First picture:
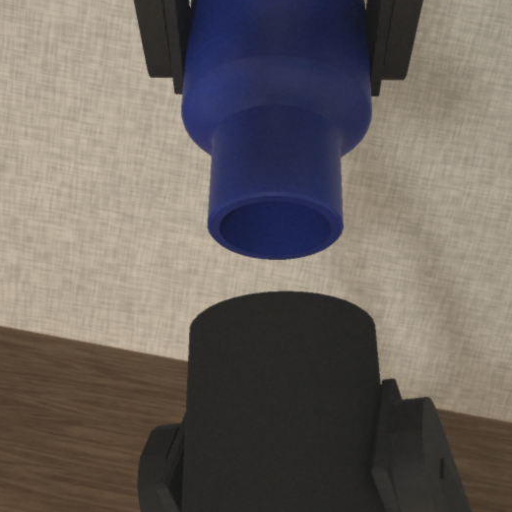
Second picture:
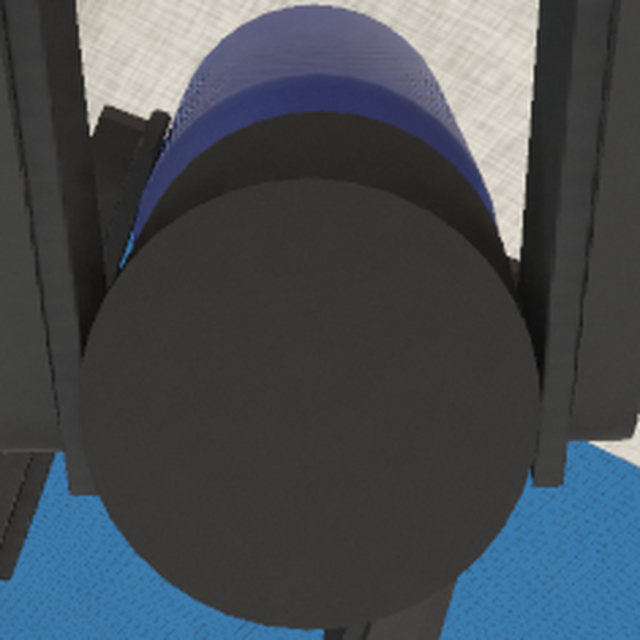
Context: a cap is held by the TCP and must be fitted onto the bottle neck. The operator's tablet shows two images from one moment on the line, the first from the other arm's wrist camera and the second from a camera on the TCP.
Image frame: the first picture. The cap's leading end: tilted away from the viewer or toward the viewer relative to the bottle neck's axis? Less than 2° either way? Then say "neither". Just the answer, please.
neither
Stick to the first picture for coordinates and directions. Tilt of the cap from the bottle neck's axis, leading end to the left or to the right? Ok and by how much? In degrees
left, 2°
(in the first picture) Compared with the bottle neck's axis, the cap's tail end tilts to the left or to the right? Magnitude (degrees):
right, 2°
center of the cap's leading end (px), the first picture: [282, 330]
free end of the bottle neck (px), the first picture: [275, 230]
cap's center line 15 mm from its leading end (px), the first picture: [285, 448]
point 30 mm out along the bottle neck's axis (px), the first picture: [272, 458]
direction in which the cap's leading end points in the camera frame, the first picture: [-0.01, -0.83, 0.56]
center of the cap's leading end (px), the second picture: [320, 306]
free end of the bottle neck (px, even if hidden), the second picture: [317, 315]
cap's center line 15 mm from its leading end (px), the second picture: [314, 360]
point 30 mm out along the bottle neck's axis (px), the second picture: [320, 426]
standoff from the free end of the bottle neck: 13 mm
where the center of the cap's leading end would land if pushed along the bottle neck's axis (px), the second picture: [318, 266]
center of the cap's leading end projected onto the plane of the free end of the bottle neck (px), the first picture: [282, 241]
